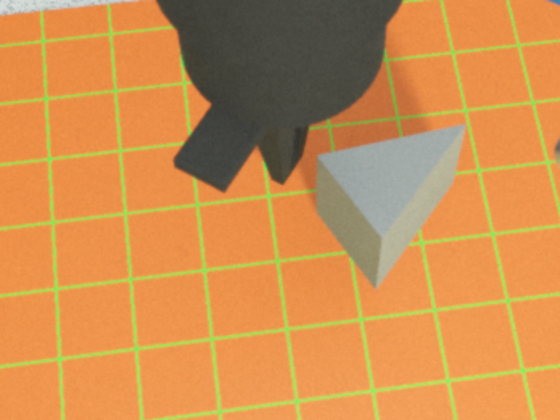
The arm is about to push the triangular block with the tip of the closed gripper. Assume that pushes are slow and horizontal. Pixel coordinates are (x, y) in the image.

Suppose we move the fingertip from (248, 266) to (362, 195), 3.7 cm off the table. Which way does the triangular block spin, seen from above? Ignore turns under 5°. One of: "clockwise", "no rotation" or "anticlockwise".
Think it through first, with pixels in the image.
In the image, it goes mostly right.
The center of mass is at (385, 201). Projected to the push's height, it's at (388, 178).
The push's line passes through the center of mass.
Pushing right, through the center of mass, slides it with almost no turn.
Answer: no rotation
